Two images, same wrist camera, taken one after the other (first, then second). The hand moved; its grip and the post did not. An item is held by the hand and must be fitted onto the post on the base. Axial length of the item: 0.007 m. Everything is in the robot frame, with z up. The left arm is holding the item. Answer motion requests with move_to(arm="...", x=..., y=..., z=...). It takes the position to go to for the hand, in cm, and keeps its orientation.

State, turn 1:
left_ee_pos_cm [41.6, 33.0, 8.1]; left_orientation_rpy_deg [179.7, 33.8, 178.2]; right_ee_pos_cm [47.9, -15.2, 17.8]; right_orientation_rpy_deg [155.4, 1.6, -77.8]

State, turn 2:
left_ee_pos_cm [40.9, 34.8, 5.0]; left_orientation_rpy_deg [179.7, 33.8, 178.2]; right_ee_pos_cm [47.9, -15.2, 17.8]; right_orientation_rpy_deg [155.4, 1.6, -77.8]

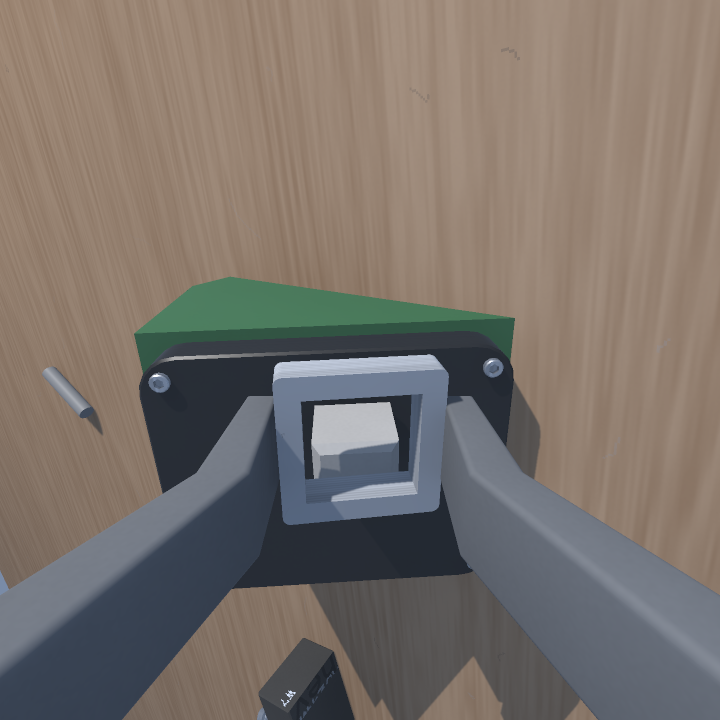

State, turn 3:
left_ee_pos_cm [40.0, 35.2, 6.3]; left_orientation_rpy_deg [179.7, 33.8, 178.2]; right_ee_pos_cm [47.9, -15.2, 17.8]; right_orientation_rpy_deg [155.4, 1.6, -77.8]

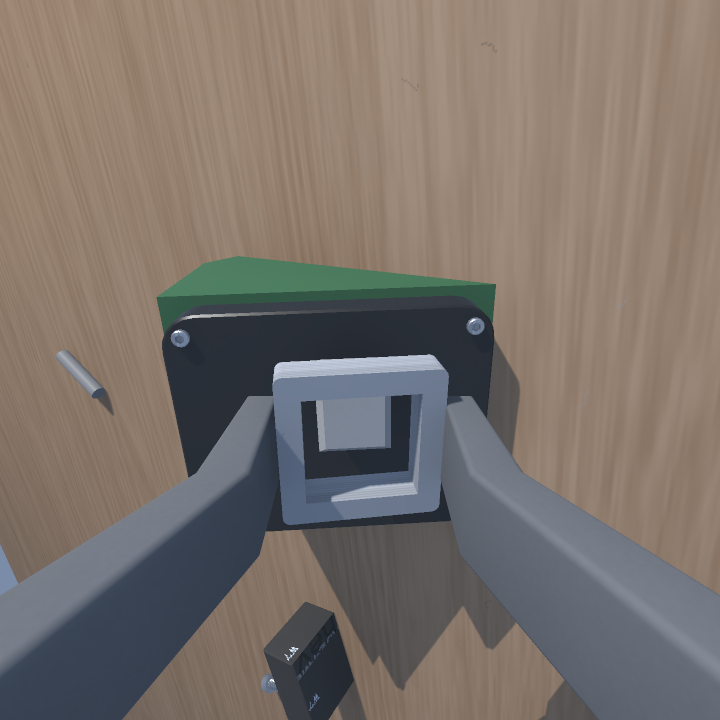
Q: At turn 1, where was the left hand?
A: [41.6, 33.0, 8.1]
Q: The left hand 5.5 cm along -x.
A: move_to(arm="left", x=34.5, y=35.2, z=6.3)
